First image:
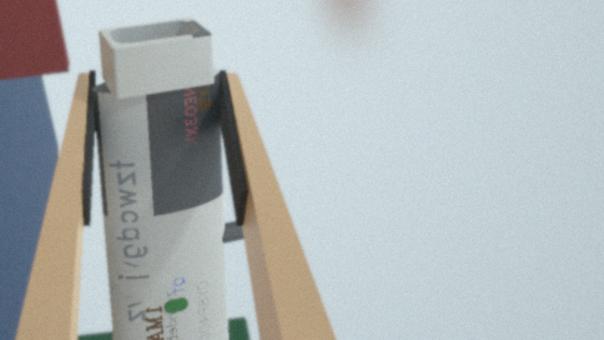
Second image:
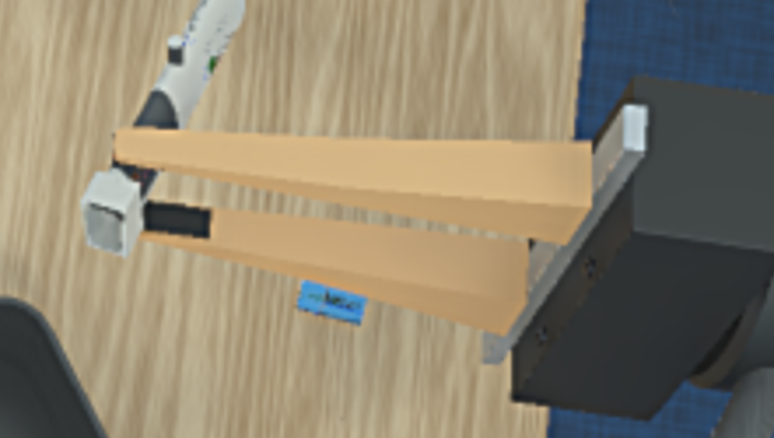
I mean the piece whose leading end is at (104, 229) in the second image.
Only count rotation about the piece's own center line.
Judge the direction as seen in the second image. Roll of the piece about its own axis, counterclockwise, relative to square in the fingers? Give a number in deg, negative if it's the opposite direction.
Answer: 14.0
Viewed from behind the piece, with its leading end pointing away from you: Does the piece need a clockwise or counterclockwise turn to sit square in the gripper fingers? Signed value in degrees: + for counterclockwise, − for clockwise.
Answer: 14.0
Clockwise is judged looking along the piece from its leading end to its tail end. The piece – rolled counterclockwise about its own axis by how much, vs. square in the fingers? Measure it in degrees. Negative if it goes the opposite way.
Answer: 14.0
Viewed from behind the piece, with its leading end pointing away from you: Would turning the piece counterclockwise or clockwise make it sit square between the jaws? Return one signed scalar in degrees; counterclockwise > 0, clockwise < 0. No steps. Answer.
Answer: 14.0
